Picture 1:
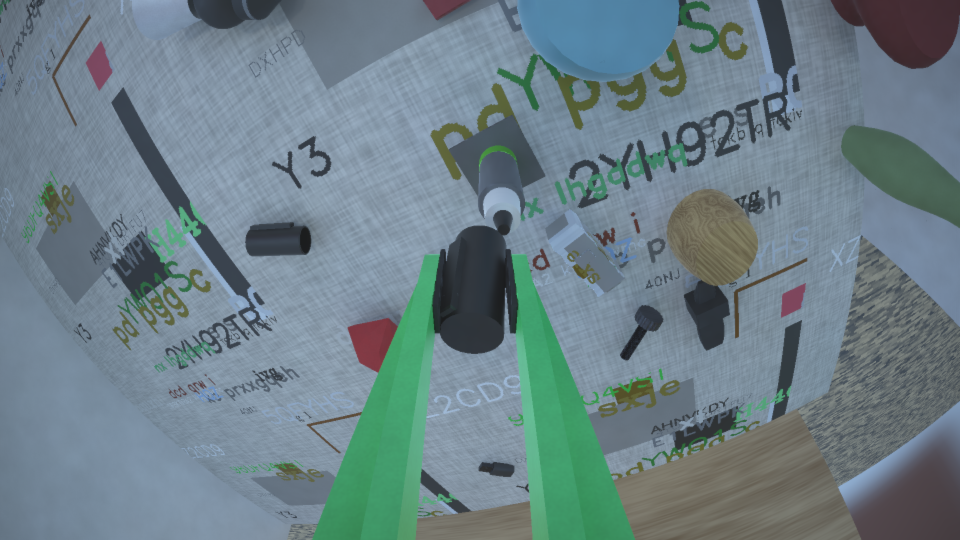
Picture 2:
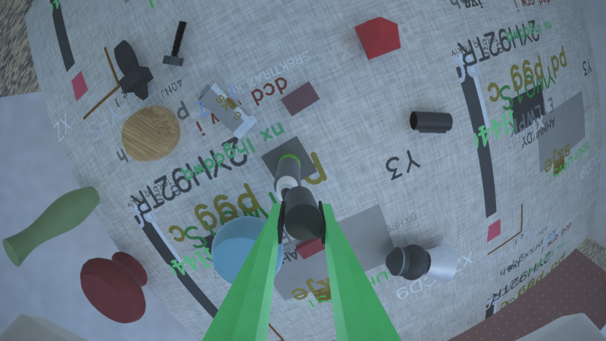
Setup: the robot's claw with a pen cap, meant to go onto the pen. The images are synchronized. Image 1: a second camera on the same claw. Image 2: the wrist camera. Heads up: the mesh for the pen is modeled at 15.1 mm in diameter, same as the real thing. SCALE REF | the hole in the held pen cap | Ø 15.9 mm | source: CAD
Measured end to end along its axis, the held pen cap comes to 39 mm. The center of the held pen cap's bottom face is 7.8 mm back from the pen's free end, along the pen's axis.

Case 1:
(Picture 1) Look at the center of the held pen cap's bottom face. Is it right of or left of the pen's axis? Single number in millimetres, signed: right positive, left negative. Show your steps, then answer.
Leading end at (480, 245), pen at (503, 229)
Gap along the axis ≈ 7.8 mm
Pushed straight on, it lands at (480, 235)
Its miss has a component of 23.2 px left
Scale that way ≈ 2.78 px/mm
Offset = 23.2 / 2.78 = 8.3 mm
So: -8.3

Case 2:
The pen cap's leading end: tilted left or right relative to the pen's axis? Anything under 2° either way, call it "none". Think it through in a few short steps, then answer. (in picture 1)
Leading end at (480, 245)
30 mm back along its center line: (474, 309)
If it were straight, that would be at (479, 297)
The difference has a component of 5.6 px left
At about 3.5 px/mm, that's 5.6 / 3.5 = 1.6 mm
Its rear end leans asin(1.6 / 30) = 3° that way, so its leading end points right
So: Right

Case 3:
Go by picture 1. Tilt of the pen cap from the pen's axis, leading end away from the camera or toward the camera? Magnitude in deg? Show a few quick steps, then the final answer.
If it were straight, the pen cap would be seen about 29° from end-on
It's seen about 38° from end-on
Its rear end leans 38 - 29 = 9° away from the camera, so its leading end points toward the camera
So: Toward, 9°

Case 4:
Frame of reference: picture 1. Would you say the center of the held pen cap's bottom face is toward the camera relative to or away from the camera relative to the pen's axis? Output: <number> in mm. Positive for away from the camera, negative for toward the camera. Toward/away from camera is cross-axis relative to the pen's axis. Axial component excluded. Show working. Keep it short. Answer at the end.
Picture 1: leading end at (480, 245), pen at (503, 229)
Picture 2: leading end at (299, 200), pen at (285, 198)
Let g be the gap along the axis, d the offset away from picture 1's camera, and s the offset to the right in picture 1
s ≈ -8.3 mm
In picture 1 it looks 4.8 mm out along the axis: 0.46 g + 0.89 d + 0.06 s = 4.8
In picture 2 it looks 0.2 mm out along the axis: 0.4 g - 0.9 d + 0.14 s = 0.2
Solving: g = 7.8 mm, d = 1.9 mm
So: 1.9
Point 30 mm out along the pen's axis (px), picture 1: (507, 276)
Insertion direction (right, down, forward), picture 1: [0.02, -0.54, 0.84]
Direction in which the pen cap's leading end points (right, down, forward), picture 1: [0.07, -0.66, 0.75]
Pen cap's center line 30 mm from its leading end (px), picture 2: (302, 216)
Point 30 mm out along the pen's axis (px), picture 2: (283, 221)
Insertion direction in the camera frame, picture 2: [-0.02, -0.30, 0.95]
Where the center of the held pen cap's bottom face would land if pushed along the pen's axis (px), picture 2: (298, 195)

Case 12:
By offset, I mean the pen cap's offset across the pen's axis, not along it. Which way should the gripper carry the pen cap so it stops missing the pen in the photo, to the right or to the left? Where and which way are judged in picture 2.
It should carry it to the left.
